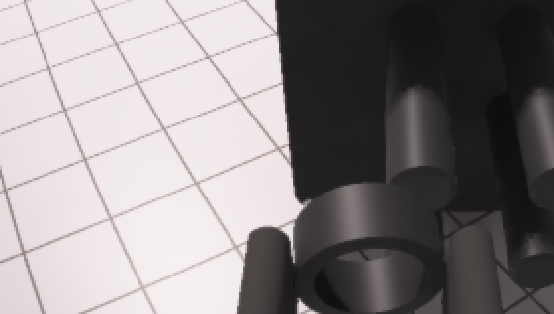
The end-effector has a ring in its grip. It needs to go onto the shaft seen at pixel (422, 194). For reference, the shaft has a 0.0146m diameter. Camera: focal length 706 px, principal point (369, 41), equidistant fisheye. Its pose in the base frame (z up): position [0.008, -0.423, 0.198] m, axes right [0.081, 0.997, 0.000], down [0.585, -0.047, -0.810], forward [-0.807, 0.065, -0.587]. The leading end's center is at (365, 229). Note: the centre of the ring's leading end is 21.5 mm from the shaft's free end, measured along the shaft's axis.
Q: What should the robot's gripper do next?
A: Tilt the ring's rear end 6° to the left, pivoting on its leading end. Shift the ring 10.7 mm to the right and 15.4 mm away from the viewer. Then push it straight on.
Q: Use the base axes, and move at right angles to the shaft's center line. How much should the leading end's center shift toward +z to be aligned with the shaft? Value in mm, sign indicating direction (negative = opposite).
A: -15.0
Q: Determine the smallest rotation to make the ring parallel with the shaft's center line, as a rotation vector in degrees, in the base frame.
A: [0, 0, -6]
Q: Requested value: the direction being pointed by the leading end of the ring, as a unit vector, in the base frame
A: [-1.00, -0.01, 0.00]
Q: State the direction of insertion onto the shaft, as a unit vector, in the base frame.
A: [-1.00, 0.10, 0.00]
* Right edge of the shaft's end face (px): (452, 193)
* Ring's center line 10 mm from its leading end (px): (370, 277)
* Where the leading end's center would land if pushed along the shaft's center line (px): (367, 141)
